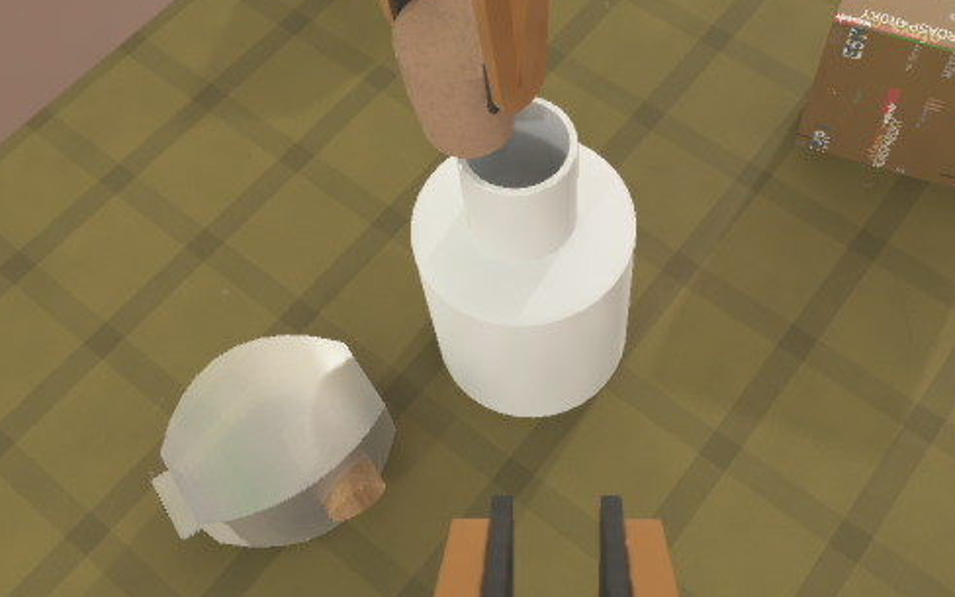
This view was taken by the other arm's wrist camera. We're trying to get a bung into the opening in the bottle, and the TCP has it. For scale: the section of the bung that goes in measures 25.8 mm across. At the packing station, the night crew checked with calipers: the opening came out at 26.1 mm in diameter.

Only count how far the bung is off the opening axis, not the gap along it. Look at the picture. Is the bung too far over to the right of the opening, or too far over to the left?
left
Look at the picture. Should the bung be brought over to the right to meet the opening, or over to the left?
right
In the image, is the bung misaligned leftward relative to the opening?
Yes
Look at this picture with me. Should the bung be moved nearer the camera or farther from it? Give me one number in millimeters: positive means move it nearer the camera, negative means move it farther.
+4.9 mm
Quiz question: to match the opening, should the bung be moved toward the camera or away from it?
Toward it
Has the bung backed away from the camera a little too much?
Yes
